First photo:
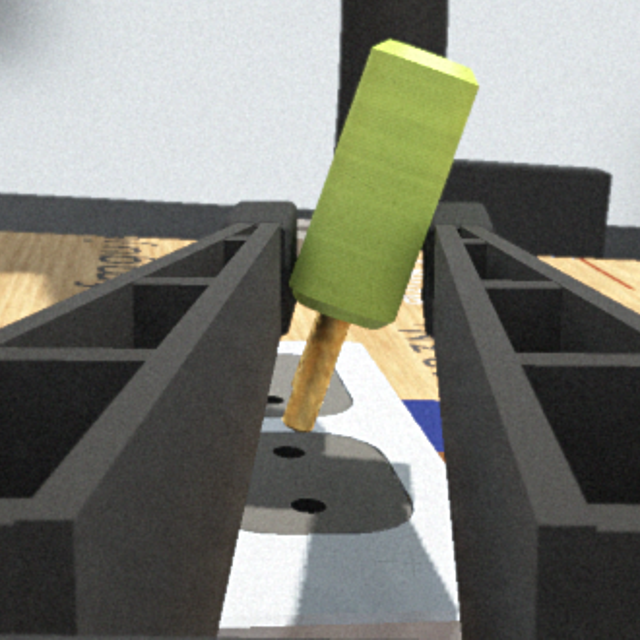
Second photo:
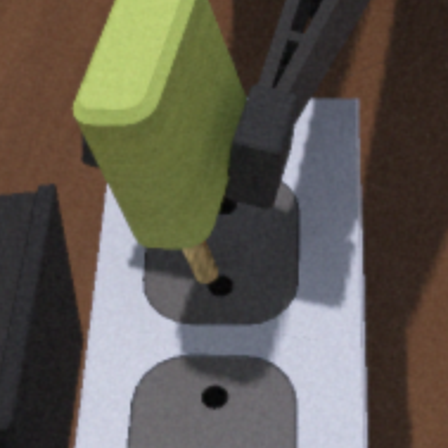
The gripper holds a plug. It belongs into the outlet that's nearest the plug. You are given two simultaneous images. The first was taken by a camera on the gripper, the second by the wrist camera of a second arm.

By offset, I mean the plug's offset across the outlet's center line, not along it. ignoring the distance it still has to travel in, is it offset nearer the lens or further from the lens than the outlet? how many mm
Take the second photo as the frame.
nearer the lens, 3.8 mm
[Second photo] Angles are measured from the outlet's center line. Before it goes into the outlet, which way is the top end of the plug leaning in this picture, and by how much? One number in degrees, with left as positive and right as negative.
15°
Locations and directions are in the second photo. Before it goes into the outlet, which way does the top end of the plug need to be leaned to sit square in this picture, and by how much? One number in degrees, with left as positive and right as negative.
-15°
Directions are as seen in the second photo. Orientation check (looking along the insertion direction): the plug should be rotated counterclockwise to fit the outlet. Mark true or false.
True
